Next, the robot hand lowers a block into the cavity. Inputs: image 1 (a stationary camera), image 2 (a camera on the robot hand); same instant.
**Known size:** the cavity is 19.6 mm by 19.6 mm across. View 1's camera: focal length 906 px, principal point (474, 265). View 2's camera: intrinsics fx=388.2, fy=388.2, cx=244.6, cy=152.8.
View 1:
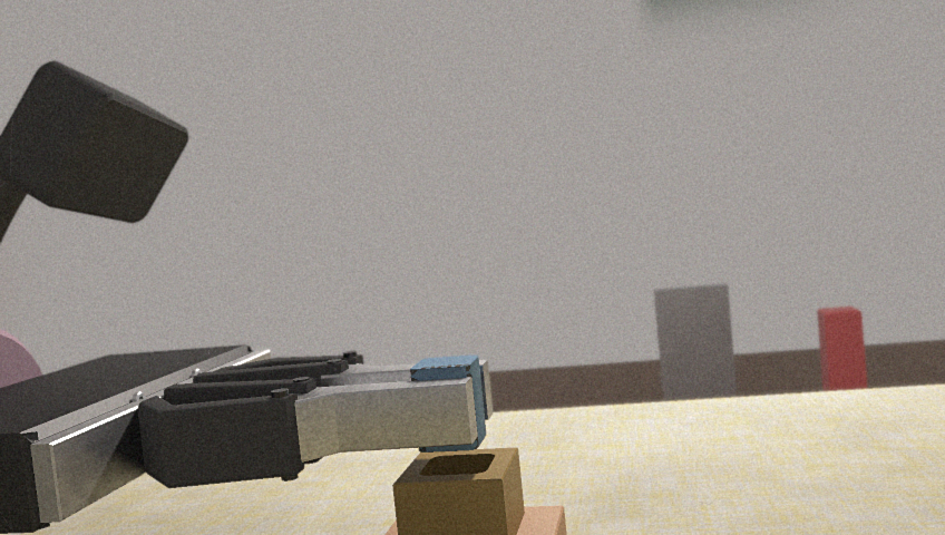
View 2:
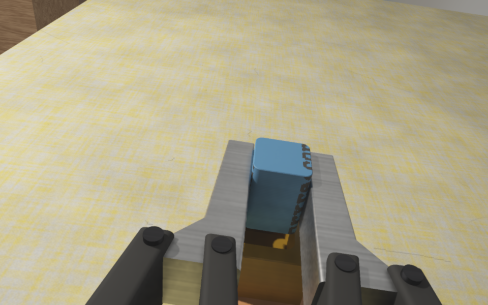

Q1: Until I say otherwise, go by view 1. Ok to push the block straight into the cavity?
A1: Yes. It's lined up and straight, so guide it straight in.

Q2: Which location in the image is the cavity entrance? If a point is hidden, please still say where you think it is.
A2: (458, 464)

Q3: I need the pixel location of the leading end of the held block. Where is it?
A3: (453, 443)

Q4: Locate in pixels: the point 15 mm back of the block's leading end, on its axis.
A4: (448, 391)

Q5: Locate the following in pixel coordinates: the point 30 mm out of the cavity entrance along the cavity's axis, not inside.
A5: (447, 361)

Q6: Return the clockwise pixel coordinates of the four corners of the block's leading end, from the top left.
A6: (431, 436), (487, 433), (477, 450), (416, 453)

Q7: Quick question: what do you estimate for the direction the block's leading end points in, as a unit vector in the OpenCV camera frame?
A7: [0.10, 0.99, 0.07]

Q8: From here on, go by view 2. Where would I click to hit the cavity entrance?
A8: (266, 224)

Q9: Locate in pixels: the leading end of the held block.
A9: (269, 213)

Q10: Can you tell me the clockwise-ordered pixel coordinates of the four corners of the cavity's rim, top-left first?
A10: (240, 201), (293, 209), (295, 250), (235, 241)

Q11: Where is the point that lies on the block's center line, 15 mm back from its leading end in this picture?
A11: (277, 178)

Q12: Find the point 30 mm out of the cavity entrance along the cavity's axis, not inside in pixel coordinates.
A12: (282, 153)

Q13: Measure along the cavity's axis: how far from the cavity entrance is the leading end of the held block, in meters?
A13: 0.0063 m

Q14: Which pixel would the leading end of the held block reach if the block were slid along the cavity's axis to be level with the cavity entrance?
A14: (266, 226)

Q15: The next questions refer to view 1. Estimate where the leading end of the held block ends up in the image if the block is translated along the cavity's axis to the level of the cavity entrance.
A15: (455, 464)
